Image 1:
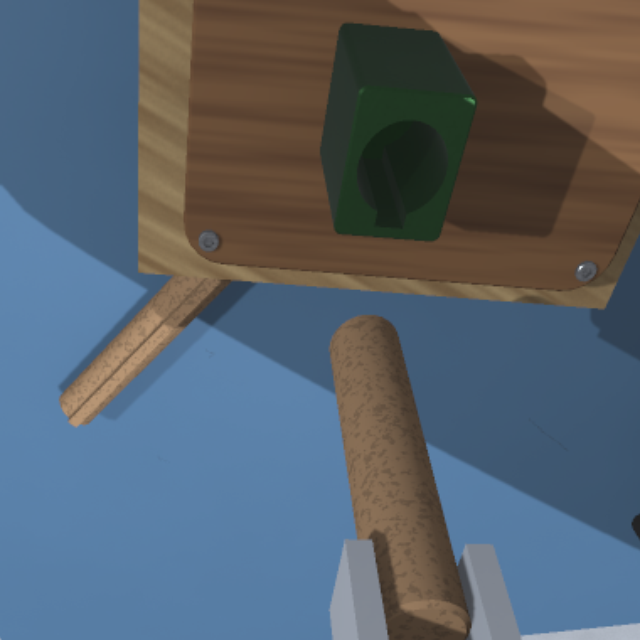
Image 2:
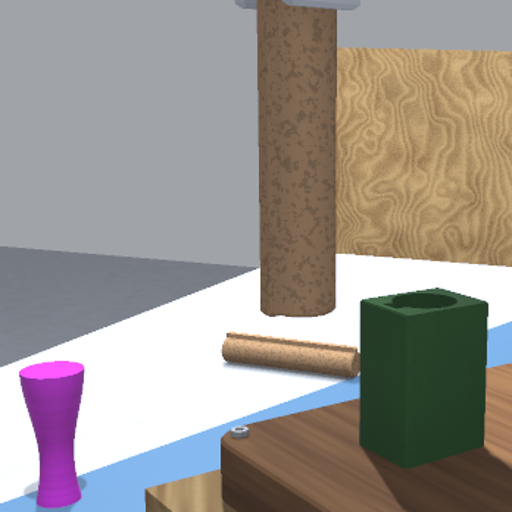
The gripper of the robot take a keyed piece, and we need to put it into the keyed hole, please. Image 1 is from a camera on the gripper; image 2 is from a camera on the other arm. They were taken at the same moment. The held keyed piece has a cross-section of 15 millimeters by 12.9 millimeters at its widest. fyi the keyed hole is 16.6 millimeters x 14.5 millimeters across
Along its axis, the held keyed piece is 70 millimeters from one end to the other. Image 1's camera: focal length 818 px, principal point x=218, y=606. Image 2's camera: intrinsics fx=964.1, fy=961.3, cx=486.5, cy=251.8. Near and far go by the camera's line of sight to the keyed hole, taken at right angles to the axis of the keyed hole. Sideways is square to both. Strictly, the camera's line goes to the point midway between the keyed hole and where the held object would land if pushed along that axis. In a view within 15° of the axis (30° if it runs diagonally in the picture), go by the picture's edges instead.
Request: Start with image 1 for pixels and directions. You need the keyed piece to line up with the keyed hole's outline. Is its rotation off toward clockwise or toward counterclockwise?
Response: It's off toward counterclockwise.
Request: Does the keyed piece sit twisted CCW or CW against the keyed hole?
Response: It sits twisted 2° CCW.
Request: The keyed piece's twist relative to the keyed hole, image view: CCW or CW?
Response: CCW
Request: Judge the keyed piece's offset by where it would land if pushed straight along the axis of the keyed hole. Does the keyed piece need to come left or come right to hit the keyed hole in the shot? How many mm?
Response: Right, 13 mm
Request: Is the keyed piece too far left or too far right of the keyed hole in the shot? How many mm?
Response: Left, 13 mm
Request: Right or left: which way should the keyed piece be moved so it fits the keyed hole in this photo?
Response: right
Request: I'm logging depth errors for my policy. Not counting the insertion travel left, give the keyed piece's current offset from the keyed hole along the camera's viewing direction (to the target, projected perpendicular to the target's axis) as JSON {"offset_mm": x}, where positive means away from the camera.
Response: {"offset_mm": 27}
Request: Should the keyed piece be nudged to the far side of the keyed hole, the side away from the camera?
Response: No
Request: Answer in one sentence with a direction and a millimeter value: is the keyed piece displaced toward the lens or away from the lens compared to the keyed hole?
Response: It is displaced 27 mm away from the lens.
